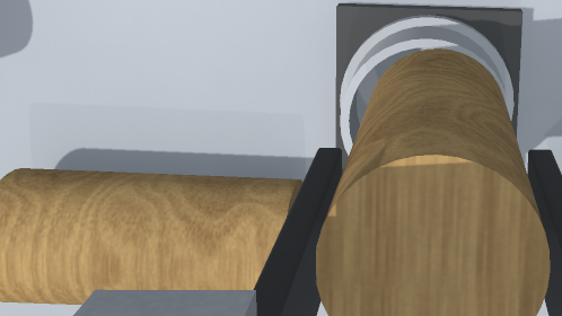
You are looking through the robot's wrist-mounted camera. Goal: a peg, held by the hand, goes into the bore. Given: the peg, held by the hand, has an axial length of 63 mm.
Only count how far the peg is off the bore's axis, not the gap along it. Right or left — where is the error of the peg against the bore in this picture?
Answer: Right
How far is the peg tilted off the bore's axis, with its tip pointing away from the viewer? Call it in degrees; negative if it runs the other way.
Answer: 0.7
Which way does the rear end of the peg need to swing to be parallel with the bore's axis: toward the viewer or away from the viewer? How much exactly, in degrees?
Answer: away, 0.7°
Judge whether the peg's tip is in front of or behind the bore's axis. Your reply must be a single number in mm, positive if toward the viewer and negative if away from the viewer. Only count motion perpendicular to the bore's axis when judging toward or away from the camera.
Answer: 2.0
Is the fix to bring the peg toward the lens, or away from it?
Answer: Away from the lens, 2.0 mm.
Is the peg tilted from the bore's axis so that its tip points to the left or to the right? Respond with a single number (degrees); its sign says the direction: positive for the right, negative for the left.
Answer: 0.3
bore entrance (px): (425, 122)
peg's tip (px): (437, 116)
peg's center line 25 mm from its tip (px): (436, 157)
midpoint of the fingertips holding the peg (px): (434, 186)
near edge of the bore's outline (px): (428, 47)
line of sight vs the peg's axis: 16.8°
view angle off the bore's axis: 18.1°
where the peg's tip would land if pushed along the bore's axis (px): (437, 113)
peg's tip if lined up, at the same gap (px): (425, 124)
